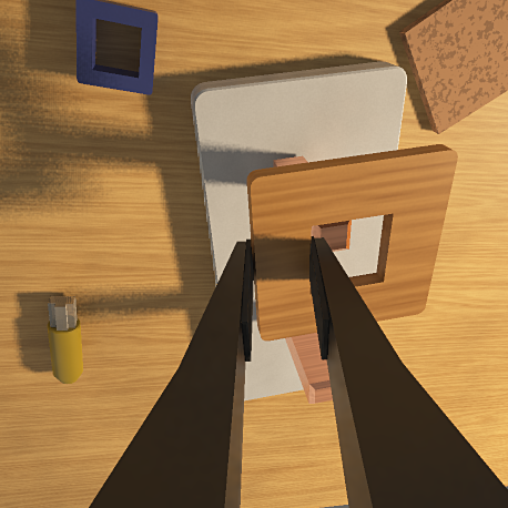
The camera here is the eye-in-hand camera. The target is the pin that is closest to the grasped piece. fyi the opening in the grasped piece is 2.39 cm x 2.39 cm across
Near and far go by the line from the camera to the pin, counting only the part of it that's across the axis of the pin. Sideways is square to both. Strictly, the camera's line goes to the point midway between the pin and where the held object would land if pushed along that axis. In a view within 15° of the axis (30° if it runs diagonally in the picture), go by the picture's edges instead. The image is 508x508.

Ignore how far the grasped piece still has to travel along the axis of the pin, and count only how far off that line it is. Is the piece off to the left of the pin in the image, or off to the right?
It's off to the right.
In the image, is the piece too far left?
No
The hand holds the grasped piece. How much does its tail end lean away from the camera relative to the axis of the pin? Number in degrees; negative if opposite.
0
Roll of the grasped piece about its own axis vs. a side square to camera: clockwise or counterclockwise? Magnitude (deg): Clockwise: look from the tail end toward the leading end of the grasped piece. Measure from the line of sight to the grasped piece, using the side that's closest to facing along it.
clockwise, 32°
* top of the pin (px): [333, 238]
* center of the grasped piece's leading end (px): [343, 246]
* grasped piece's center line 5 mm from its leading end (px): [349, 255]
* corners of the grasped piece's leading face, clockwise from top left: [245, 170], [448, 142], [416, 303], [257, 331]
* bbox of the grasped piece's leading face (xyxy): [245, 142, 448, 331]
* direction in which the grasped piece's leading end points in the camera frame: [-0.17, -0.56, 0.81]
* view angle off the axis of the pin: 37°
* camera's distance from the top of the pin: 14.2 cm
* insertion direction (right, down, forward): [-0.17, -0.57, 0.81]
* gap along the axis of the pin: 7 mm
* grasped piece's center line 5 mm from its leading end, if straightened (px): [349, 255]
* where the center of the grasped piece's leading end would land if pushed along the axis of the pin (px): [335, 236]
